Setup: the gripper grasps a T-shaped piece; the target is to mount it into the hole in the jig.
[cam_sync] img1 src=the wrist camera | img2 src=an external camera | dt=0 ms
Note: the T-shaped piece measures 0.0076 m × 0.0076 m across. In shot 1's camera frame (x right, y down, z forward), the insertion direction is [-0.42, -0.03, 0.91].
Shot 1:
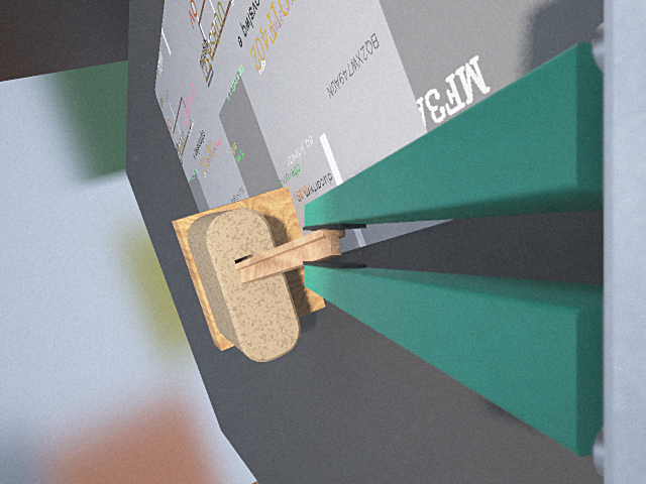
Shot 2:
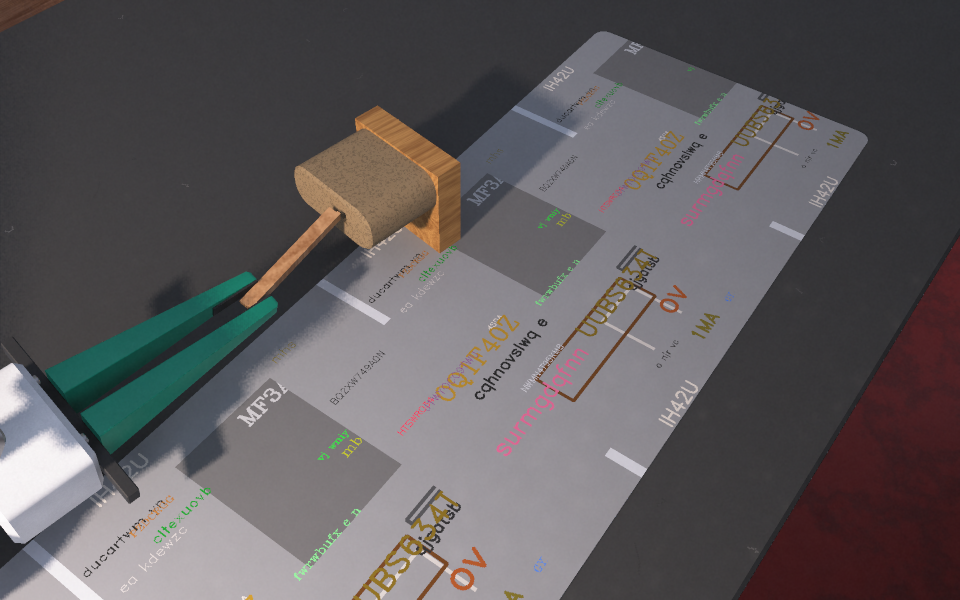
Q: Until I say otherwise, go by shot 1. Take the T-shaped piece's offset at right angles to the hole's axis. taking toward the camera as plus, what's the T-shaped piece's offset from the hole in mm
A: +0.7 mm
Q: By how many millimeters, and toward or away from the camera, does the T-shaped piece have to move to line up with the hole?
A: 0.7 mm away from the camera.
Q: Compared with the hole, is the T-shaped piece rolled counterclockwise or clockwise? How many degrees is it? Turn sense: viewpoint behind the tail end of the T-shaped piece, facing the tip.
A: 19 degrees clockwise
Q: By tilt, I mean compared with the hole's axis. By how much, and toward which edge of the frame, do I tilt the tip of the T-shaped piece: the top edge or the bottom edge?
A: 13° toward the top edge
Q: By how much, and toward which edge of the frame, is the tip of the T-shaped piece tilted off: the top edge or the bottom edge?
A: 13° toward the bottom edge
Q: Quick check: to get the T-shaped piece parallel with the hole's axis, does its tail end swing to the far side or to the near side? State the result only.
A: Near side
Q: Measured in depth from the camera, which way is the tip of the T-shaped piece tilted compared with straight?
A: Toward the camera
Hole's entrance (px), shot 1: [246, 266]
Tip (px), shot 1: [244, 273]
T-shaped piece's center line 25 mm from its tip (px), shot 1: [270, 264]
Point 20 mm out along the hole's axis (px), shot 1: [261, 269]
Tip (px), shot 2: [334, 212]
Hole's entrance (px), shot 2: [341, 215]
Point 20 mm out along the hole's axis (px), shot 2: [311, 234]
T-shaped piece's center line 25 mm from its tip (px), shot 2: [303, 244]
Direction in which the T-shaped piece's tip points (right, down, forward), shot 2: [0.58, -0.71, 0.39]
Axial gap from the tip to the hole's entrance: 2.4 mm
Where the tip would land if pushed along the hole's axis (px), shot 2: [338, 210]
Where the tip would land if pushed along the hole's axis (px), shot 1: [242, 273]
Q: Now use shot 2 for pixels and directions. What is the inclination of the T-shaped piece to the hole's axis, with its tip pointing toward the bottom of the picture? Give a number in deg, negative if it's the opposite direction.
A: -13
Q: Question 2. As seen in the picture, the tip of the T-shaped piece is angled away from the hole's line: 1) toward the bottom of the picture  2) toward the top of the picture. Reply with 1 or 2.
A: 2
